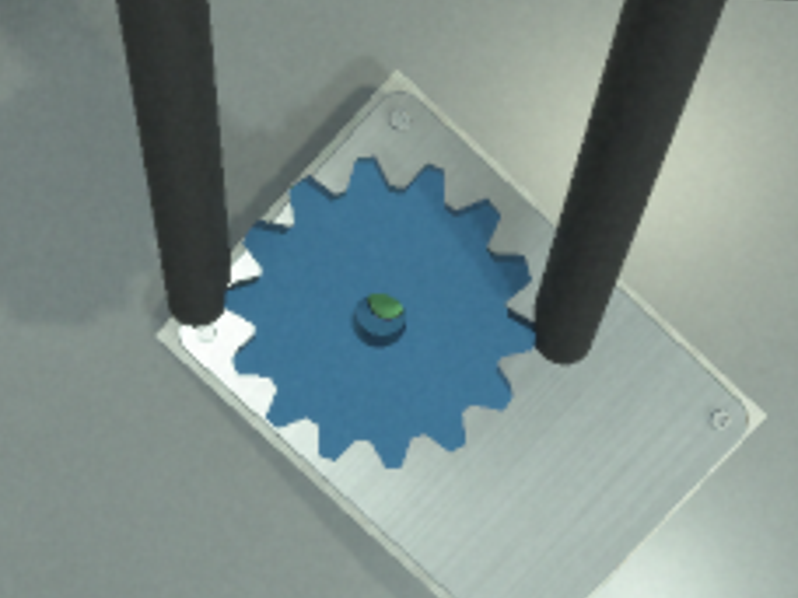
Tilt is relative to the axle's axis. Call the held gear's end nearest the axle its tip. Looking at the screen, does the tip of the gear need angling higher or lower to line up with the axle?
Lower
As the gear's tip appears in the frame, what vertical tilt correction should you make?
Tip tilted down
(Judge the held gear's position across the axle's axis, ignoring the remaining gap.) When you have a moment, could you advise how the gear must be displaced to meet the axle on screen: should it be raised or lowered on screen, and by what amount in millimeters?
Raised, 4 mm
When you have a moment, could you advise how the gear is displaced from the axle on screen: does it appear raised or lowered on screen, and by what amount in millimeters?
Lowered, 4 mm
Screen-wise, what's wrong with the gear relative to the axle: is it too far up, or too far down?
It's too far down on the screen.
